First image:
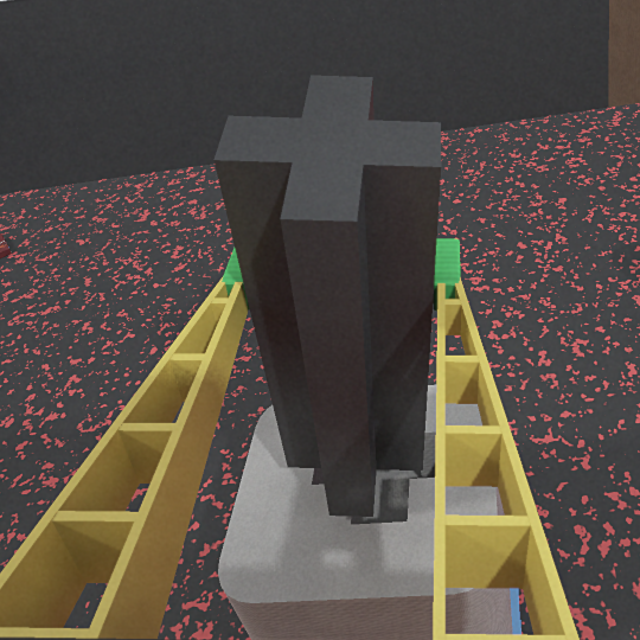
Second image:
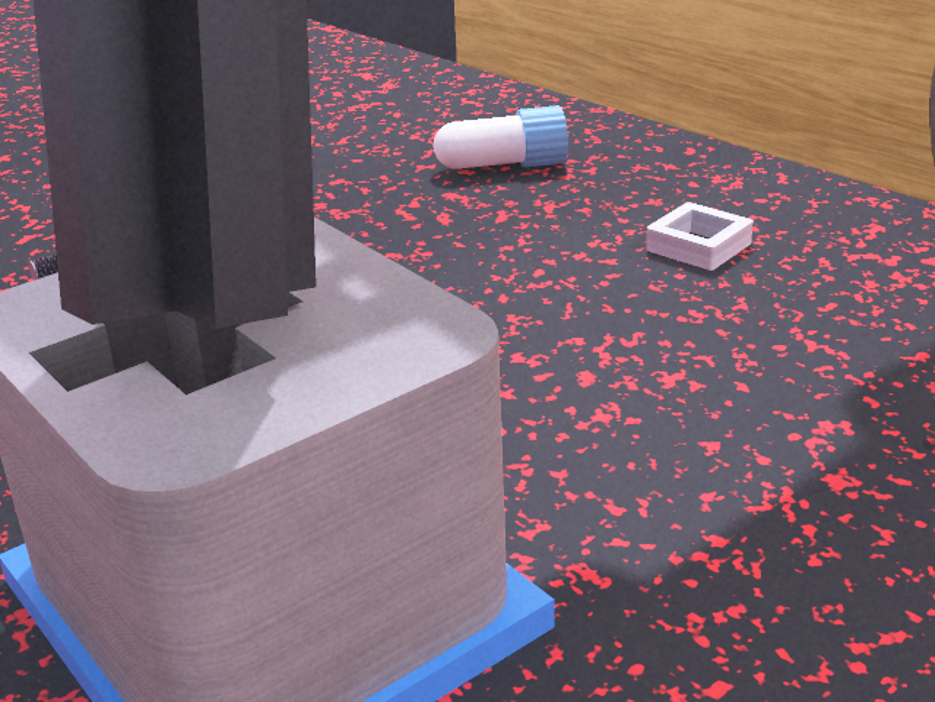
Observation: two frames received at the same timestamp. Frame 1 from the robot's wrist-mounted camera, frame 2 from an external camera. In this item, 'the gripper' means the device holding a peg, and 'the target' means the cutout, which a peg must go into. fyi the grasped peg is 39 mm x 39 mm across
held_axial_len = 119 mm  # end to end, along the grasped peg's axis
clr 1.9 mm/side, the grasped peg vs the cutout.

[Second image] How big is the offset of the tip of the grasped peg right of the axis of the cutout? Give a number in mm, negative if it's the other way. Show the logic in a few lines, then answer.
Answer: Tip at (193, 297), cutout at (169, 326)
Gap along the axis ≈ 7.4 mm
Pushed straight in, it lands at (200, 337)
Its miss has a component of 28.1 px right
Scale that way ≈ 6.15 px/mm
Offset = 28.1 / 6.15 = 4.6 mm
Final answer: 4.6
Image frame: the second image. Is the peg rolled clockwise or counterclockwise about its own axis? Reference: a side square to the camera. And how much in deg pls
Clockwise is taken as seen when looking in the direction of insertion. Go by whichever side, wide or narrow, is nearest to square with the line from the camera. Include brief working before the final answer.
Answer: Across its tip, its midline runs from (76, 316) to (297, 281)
Square to the camera, that would run from (67, 304) to (313, 291)
So it's rolled about 26° counterclockwise
Final answer: 26° counterclockwise
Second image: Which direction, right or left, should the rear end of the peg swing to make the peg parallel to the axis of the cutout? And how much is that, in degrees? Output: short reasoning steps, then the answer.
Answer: Tip at (193, 297)
30 mm back along its center line: (181, 110)
If it were straight, that would be at (162, 121)
The difference has a component of 21.8 px right
At about 6.68 px/mm, that's 21.8 / 6.68 = 3.3 mm
Its rear end leans asin(3.3 / 30) = 6° that way, so its tip points left
Final answer: 6° left
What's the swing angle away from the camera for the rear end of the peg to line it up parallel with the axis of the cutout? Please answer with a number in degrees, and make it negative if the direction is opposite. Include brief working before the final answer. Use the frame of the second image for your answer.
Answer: If it were straight, the peg would be seen about 63° from end-on
It's seen about 77° from end-on
Its rear end leans 77 - 63 = 14° away from the camera, so its tip points toward the camera
Final answer: -14
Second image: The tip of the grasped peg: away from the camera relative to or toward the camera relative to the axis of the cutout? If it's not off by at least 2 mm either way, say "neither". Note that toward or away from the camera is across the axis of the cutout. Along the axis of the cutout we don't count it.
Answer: Toward
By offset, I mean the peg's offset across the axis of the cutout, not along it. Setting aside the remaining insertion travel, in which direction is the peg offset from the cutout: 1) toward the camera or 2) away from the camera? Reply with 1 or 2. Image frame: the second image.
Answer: 1
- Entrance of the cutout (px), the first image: (384, 457)
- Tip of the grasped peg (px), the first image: (356, 449)
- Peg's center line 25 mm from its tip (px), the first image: (353, 406)
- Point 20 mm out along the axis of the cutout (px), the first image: (372, 413)
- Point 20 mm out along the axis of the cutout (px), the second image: (149, 217)
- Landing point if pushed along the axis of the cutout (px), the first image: (361, 464)
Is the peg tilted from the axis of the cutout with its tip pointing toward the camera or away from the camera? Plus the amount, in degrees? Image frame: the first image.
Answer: 13° away
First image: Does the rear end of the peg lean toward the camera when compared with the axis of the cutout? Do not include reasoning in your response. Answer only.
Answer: Yes
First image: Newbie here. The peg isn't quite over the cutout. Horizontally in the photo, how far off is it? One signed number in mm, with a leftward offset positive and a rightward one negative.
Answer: +7.2 mm
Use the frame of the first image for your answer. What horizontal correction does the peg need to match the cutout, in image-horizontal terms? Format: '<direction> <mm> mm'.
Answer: right 7.2 mm
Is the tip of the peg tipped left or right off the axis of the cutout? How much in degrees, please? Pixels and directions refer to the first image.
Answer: 6° left
